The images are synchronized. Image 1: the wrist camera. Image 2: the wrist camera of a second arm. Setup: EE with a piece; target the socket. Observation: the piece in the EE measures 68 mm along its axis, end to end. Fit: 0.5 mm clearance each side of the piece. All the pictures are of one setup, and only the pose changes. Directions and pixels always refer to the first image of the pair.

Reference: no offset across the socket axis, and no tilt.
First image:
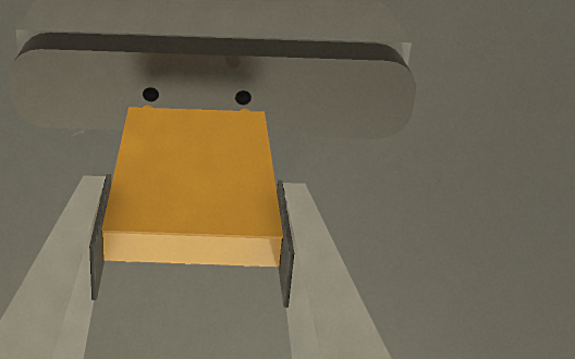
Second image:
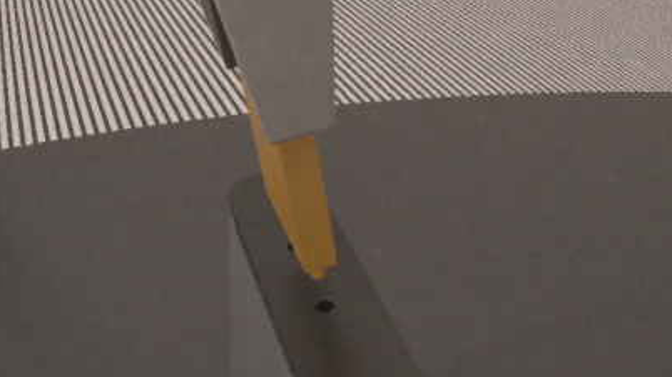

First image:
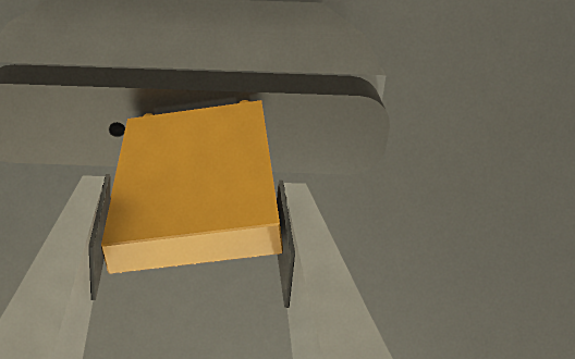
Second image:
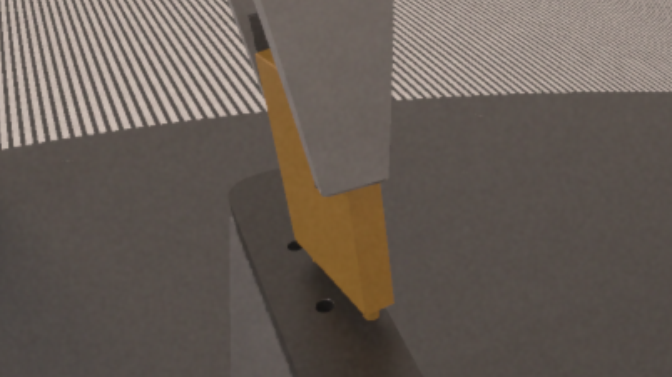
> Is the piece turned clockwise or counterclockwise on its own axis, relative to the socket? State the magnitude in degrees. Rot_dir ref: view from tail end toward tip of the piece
counterclockwise, 11 degrees
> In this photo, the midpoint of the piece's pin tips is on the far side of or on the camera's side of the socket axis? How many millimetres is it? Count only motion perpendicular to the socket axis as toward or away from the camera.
camera's side, 8 mm
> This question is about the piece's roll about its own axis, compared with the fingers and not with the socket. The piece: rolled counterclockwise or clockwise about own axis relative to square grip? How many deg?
counterclockwise, 11 degrees
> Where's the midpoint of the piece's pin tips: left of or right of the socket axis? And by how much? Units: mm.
right, 10 mm
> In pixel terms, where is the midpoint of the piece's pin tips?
(196, 112)
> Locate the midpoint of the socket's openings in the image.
(164, 131)
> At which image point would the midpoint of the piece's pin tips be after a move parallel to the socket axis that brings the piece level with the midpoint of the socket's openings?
(196, 111)
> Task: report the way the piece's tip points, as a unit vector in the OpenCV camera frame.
[0.02, -0.42, 0.91]

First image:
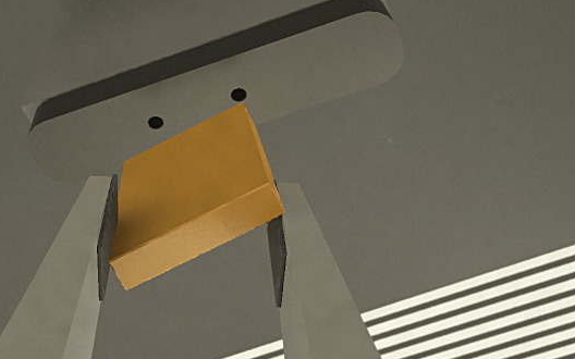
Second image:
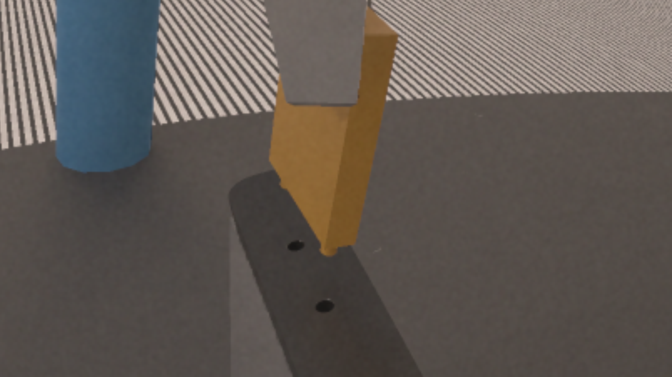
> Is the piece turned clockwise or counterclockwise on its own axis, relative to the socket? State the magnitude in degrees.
counterclockwise, 6 degrees
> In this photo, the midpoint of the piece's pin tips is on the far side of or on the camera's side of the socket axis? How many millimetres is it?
camera's side, 2 mm
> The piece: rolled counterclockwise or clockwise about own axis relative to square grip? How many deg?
counterclockwise, 29 degrees
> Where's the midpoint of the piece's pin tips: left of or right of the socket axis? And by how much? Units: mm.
left, 3 mm
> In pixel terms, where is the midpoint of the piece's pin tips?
(188, 136)
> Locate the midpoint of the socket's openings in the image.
(196, 109)
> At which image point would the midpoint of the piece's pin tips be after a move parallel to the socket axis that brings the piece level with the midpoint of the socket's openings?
(187, 105)
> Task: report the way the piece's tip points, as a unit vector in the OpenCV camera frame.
[-0.03, -0.26, 0.97]

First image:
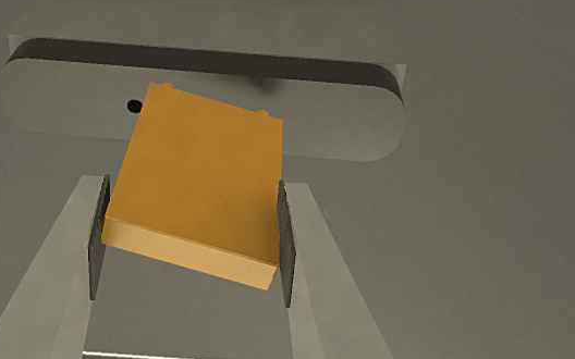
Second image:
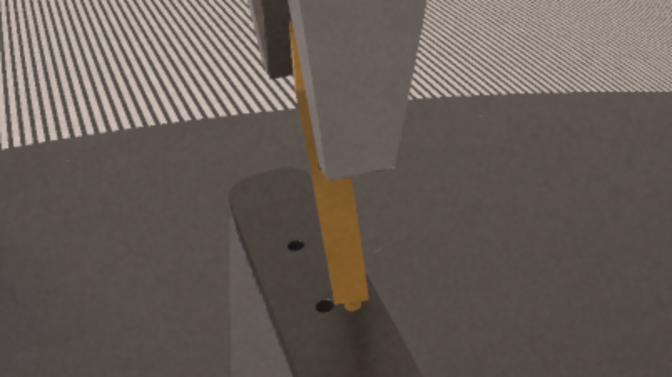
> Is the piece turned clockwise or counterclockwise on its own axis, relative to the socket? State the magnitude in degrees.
clockwise, 13 degrees
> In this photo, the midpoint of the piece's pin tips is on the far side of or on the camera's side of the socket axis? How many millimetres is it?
camera's side, 11 mm
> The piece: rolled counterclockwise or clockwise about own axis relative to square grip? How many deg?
clockwise, 13 degrees
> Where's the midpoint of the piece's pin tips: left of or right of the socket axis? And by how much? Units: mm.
right, 10 mm
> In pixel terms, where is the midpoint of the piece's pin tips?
(214, 101)
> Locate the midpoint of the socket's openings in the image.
(180, 110)
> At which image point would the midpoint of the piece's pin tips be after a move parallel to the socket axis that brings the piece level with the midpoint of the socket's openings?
(216, 90)
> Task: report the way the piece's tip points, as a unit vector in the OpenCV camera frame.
[0.13, -0.49, 0.86]

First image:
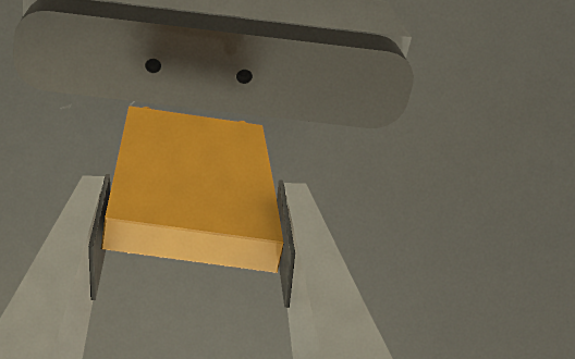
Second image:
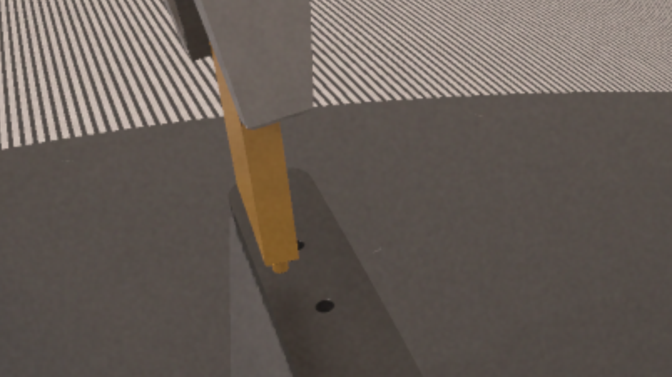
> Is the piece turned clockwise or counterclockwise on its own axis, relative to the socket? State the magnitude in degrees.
clockwise, 2 degrees
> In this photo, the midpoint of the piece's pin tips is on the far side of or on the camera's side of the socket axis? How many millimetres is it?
far side, 9 mm
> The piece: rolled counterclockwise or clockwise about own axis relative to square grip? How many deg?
clockwise, 7 degrees
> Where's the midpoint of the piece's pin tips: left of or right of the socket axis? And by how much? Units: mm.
left, 1 mm
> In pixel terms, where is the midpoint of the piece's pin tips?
(193, 119)
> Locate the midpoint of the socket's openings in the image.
(198, 71)
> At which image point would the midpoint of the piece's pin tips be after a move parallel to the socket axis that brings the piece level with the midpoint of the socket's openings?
(194, 95)
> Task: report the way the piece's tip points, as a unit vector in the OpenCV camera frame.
[0.01, -0.37, 0.93]
